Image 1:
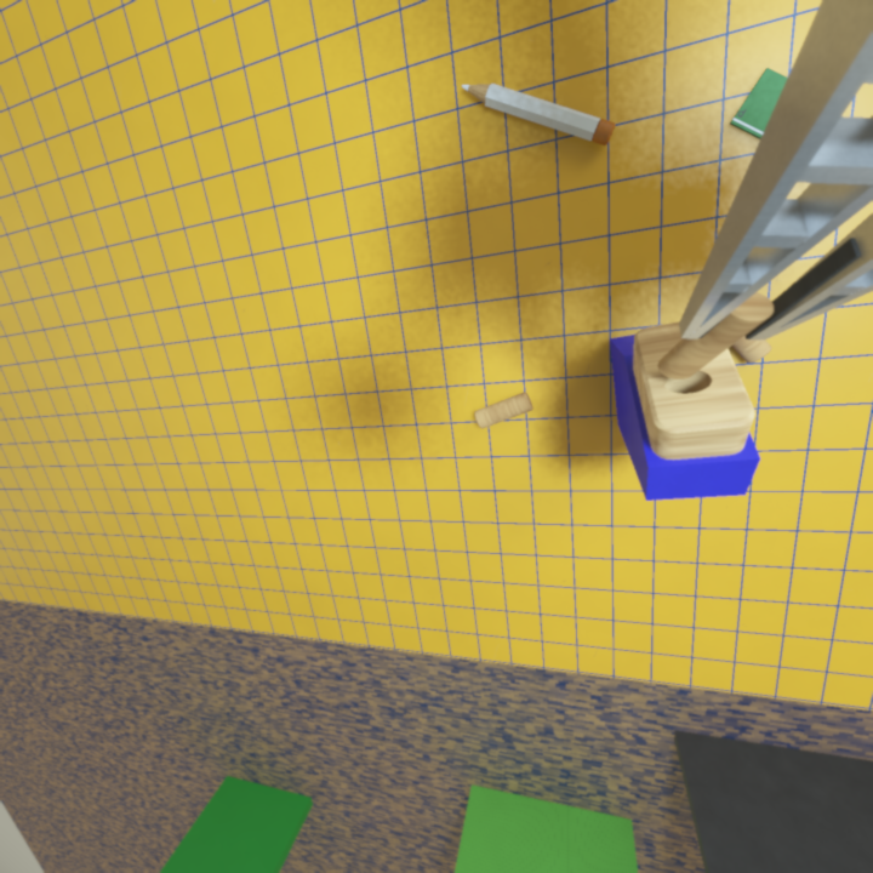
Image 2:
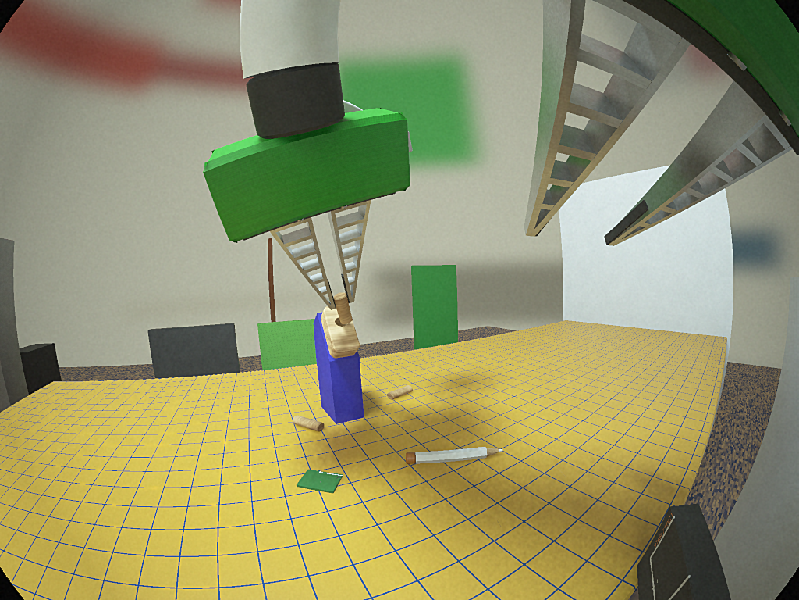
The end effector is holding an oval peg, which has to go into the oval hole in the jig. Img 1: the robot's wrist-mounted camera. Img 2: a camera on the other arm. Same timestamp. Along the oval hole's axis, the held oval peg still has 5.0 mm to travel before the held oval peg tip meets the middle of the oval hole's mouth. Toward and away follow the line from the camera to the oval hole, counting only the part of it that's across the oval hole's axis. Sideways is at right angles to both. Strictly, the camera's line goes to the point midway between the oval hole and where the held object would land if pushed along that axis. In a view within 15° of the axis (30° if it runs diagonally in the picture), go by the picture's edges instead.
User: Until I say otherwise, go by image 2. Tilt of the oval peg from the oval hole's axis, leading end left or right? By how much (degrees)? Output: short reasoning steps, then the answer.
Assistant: Leading end at (346, 321)
30 mm back along its center line: (341, 301)
If it were straight, that would be at (354, 306)
The difference has a component of 14.3 px left
At about 1.0 px/mm, that's 14.3 / 1.0 = 14.3 mm
Its tail end leans asin(14.3 / 30) = 28° that way, so its leading end points right
So: 28° right
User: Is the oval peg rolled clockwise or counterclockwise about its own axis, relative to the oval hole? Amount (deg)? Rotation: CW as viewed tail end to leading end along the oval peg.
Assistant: 3° counterclockwise
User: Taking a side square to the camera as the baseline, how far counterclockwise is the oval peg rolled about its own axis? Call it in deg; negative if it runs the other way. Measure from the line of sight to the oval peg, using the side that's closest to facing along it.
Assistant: 7
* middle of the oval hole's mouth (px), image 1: (687, 381)
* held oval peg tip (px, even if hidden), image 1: (675, 368)
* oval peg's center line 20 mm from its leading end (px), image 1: (710, 338)
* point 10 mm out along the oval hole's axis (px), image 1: (690, 361)
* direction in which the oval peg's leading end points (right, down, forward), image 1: [-0.02, 0.32, 0.95]
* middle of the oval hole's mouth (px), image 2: (341, 321)
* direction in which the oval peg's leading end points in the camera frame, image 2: [0.06, 0.71, 0.70]
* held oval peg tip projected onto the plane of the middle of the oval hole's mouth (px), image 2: (345, 323)
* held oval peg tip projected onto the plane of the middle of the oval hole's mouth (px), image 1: (674, 378)
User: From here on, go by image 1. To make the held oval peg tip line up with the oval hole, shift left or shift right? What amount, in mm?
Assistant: 4.4 mm right
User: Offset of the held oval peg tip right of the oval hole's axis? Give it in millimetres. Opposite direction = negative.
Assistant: -4.4
